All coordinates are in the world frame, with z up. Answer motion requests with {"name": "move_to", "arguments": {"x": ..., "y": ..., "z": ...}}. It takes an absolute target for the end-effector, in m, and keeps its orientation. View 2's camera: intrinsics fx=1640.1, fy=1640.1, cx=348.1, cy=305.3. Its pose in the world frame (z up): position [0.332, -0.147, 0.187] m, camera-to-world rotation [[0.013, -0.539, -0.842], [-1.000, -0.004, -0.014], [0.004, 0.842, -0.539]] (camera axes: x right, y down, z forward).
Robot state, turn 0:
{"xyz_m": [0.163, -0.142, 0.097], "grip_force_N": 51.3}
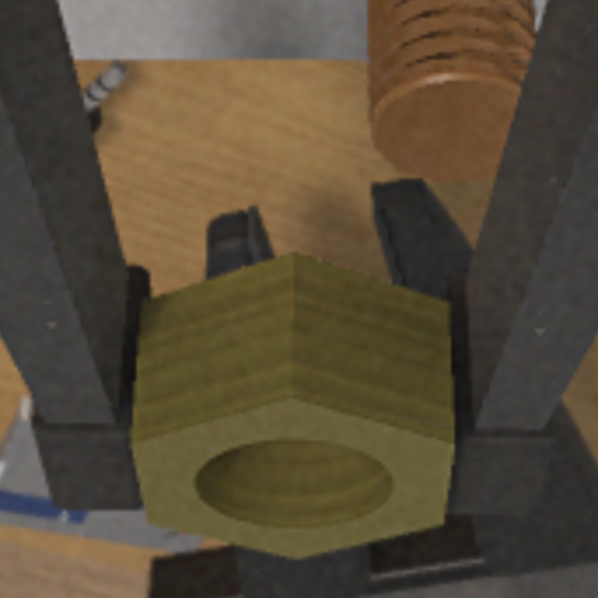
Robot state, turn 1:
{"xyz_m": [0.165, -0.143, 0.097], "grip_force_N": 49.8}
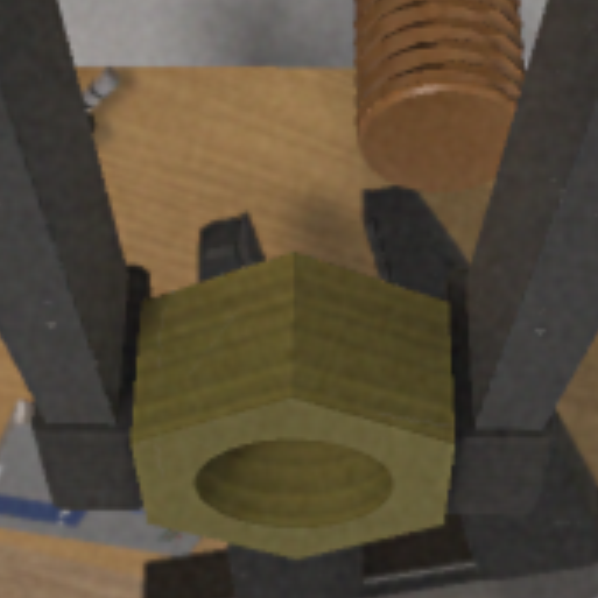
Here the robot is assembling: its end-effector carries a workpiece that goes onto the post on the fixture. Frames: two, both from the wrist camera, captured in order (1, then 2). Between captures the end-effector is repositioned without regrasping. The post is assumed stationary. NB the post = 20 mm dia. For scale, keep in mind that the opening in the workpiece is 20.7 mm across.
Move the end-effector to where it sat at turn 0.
{"name": "move_to", "arguments": {"x": 0.163, "y": -0.142, "z": 0.097}}

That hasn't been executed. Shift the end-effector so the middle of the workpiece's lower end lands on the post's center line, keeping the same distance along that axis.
{"name": "move_to", "arguments": {"x": 0.174, "y": -0.159, "z": 0.097}}
